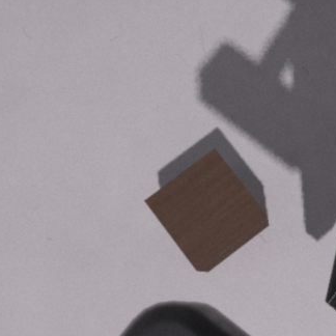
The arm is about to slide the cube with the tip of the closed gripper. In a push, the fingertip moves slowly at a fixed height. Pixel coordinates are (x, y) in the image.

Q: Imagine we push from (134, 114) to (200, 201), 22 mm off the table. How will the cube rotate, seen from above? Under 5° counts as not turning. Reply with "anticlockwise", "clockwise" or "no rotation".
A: no rotation
